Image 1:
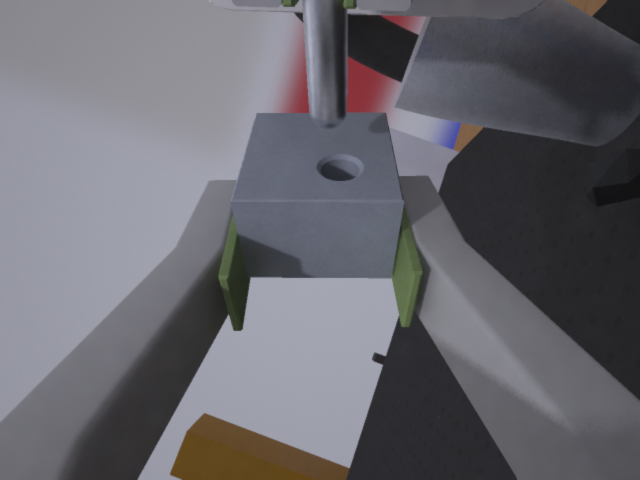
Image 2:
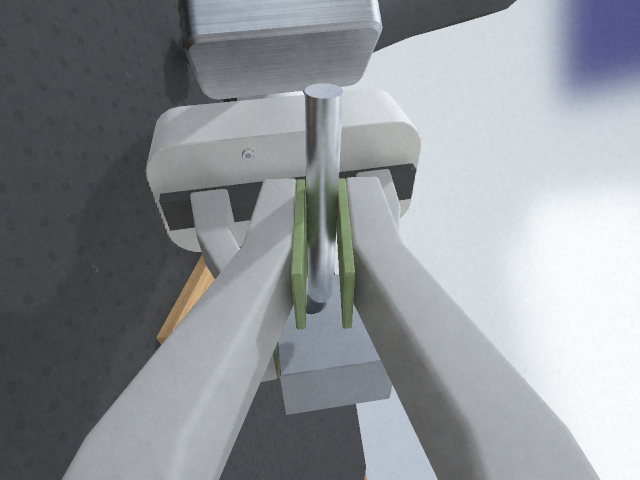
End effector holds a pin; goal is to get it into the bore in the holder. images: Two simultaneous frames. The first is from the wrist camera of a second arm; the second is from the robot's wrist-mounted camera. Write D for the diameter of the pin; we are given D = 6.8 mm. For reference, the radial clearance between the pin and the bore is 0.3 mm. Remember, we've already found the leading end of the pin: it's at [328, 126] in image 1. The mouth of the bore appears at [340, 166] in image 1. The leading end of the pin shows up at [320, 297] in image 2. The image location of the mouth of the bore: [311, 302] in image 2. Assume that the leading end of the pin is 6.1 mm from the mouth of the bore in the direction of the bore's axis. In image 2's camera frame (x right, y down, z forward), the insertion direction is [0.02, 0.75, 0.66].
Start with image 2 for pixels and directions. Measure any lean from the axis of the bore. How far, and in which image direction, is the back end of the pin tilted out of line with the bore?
1.7° to the right

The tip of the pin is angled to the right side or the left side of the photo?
It is angled to the left side.

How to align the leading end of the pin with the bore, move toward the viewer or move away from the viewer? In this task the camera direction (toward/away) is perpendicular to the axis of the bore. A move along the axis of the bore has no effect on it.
away

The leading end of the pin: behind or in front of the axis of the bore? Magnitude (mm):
3.7 mm in front

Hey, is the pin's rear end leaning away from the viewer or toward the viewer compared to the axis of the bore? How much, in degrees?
1.2° toward

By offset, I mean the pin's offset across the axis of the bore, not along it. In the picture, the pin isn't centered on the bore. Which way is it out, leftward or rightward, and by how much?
Rightward, 2.6 mm

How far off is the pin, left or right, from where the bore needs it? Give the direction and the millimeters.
2.6 mm right
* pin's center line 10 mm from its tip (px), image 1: [326, 71]
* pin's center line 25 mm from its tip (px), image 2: [321, 228]
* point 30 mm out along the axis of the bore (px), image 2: [307, 221]
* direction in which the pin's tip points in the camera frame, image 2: [-0.01, 0.74, 0.67]
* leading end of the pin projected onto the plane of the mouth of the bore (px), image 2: [320, 312]
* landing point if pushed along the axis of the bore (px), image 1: [328, 155]
